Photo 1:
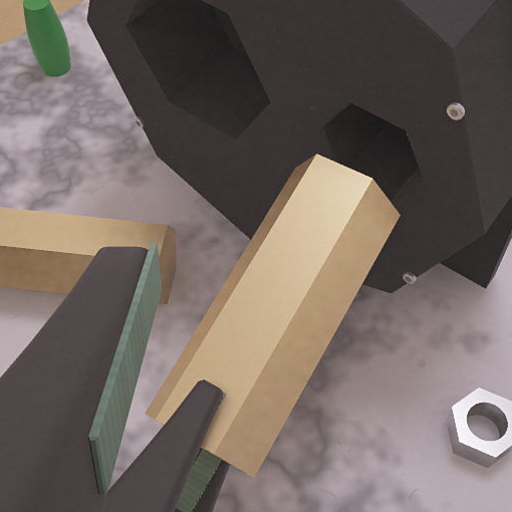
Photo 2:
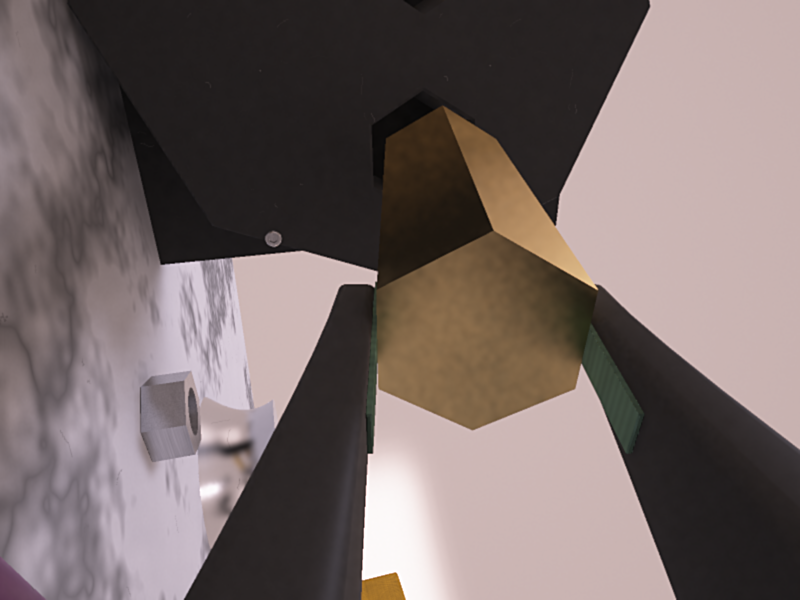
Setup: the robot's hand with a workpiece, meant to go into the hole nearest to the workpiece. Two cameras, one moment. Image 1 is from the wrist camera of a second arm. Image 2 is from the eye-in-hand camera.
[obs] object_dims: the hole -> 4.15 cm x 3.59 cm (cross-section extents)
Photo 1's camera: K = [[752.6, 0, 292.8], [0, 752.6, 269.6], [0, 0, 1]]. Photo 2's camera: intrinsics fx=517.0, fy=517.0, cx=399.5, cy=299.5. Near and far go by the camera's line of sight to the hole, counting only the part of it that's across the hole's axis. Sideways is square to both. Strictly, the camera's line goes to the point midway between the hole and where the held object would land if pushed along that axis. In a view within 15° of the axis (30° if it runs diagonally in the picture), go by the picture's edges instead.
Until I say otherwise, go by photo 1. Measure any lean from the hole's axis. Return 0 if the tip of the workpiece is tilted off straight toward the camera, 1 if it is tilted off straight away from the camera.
0
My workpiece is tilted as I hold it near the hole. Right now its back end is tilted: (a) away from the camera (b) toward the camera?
a
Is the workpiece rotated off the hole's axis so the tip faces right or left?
Left
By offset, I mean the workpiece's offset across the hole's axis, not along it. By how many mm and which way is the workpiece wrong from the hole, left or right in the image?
1.8 mm right
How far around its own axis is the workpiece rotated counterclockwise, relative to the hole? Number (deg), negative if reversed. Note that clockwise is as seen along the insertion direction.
-0.4
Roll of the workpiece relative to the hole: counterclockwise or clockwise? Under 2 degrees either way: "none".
none
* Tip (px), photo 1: [346, 190]
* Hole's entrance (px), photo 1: [370, 155]
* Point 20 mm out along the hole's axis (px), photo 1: [338, 191]
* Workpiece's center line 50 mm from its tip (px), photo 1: [272, 317]
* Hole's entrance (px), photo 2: [423, 154]
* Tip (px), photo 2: [439, 170]
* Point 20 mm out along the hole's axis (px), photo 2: [441, 164]
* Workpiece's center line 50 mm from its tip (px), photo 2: [454, 232]
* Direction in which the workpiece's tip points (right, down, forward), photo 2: [-0.01, -0.51, 0.86]
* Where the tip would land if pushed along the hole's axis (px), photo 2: [423, 160]
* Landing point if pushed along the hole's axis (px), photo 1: [375, 157]
